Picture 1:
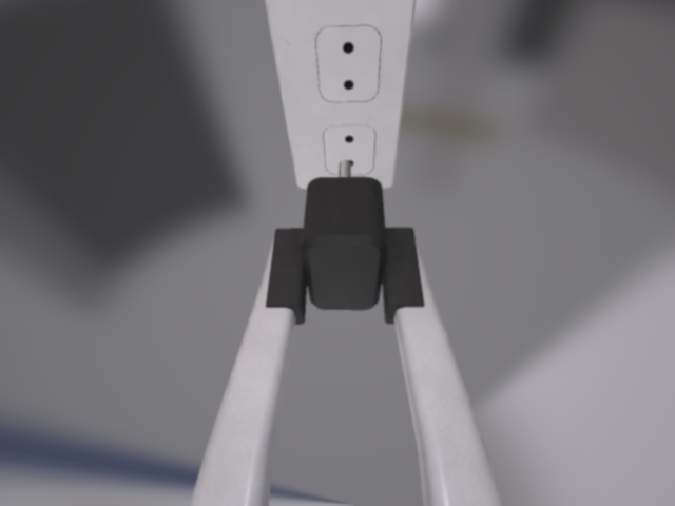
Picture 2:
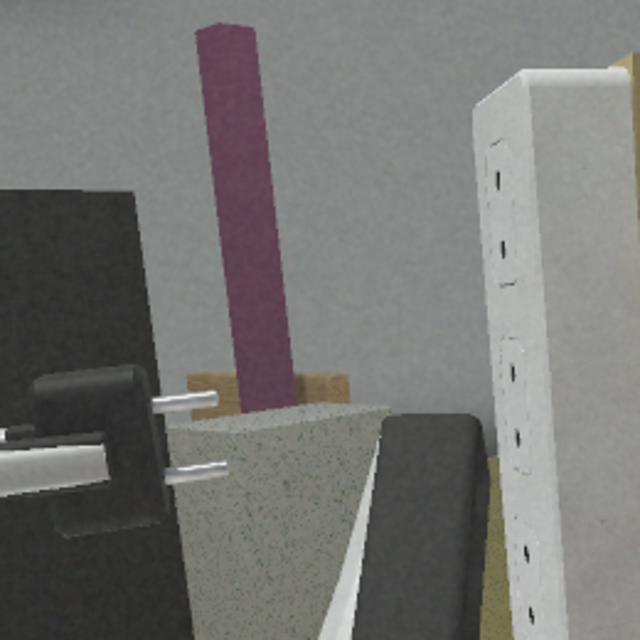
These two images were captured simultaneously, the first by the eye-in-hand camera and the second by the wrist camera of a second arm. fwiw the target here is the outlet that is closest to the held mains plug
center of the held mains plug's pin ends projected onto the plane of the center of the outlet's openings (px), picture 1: (346, 68)
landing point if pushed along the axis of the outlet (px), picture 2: (516, 404)
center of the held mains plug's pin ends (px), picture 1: (345, 183)
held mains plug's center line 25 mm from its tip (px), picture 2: (124, 446)
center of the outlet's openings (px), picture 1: (348, 67)
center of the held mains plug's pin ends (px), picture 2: (223, 432)
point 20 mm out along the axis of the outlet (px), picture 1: (348, 90)

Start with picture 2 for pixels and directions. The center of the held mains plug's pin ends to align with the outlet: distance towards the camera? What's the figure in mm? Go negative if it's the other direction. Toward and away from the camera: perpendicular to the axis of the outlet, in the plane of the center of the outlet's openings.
-1.2
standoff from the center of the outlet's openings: 80.6 mm

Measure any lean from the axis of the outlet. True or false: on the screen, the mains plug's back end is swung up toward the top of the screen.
False
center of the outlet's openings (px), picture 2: (515, 405)

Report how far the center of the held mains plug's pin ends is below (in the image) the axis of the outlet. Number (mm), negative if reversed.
-0.3

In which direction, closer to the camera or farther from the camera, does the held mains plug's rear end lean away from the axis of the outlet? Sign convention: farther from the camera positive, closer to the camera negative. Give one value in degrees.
0
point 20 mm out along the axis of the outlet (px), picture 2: (446, 412)
